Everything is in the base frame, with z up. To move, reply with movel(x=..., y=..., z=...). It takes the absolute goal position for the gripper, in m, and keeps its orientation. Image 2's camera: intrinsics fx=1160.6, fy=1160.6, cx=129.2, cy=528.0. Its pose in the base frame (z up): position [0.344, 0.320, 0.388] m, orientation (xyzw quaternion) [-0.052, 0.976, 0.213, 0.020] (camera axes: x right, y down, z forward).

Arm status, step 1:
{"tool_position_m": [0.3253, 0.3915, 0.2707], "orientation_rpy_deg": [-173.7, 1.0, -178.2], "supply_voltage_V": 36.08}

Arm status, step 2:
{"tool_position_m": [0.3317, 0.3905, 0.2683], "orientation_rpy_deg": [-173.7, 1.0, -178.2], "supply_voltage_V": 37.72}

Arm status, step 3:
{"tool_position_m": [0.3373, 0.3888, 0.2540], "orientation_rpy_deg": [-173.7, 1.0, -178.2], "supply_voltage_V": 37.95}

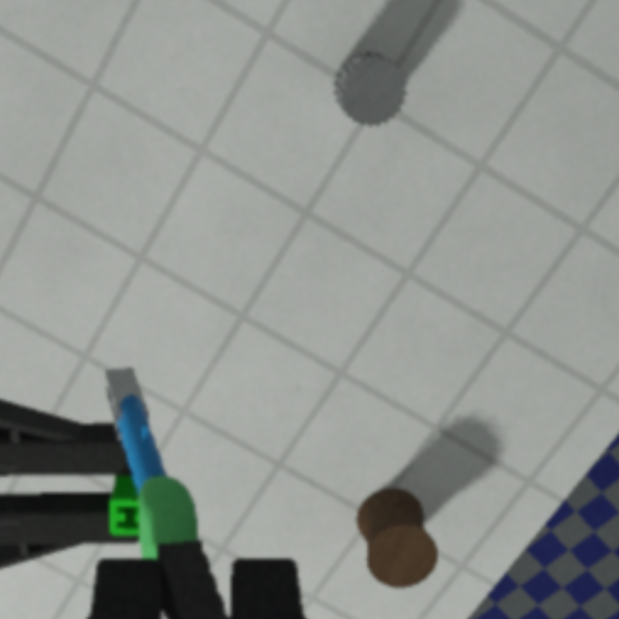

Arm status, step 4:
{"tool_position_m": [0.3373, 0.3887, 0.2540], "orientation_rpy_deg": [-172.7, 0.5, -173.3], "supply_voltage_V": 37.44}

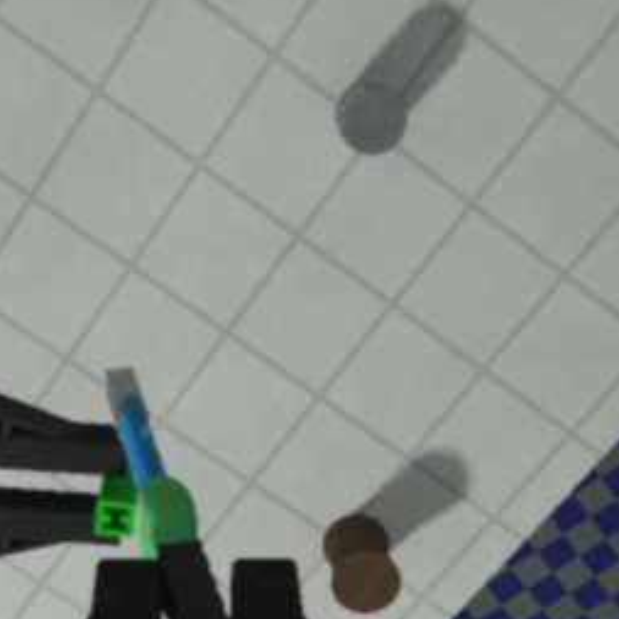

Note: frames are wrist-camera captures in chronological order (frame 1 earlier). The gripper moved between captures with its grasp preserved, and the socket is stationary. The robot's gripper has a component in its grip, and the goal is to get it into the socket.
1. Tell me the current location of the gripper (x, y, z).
[0.3373, 0.3887, 0.2540]
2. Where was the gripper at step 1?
[0.3253, 0.3915, 0.2707]
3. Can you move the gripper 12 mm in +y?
movel(x=0.3373, y=0.4007, z=0.2540)
